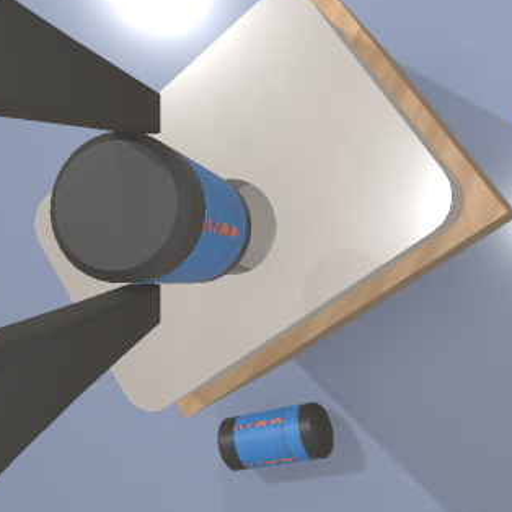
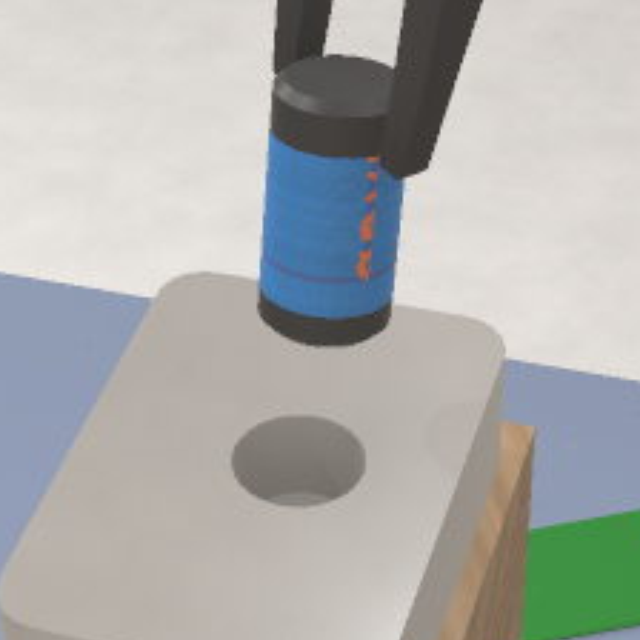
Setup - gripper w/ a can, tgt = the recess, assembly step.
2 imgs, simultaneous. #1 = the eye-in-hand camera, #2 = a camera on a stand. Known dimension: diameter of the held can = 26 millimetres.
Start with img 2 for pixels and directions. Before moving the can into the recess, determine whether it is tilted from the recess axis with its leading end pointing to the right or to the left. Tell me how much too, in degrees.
5 degrees left
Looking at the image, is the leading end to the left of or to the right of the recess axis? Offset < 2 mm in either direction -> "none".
right
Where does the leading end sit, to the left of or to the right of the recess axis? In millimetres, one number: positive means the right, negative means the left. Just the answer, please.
5
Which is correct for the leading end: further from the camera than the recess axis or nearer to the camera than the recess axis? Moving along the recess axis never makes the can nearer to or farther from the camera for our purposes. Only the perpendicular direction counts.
further
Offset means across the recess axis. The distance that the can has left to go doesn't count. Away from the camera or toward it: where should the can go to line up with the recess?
Toward it
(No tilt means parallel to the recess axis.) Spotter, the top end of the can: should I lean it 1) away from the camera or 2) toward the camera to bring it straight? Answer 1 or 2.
2
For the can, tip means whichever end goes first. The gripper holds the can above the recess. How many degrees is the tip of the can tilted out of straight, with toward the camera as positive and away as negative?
+10°
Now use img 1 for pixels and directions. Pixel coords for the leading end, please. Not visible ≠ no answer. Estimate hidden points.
(199, 228)
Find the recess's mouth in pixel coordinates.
(230, 226)
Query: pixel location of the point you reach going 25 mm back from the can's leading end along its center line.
(165, 219)
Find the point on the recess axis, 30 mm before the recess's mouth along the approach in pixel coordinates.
(182, 227)
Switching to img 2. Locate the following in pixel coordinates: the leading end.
(323, 319)
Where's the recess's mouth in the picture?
(298, 460)
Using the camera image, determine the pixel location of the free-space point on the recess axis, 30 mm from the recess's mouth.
(296, 348)
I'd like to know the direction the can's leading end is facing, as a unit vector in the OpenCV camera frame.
[-0.01, 0.87, 0.50]
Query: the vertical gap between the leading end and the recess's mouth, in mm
34
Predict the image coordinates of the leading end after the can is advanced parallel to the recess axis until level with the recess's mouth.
(324, 446)
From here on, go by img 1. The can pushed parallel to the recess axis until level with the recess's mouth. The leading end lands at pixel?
(252, 227)
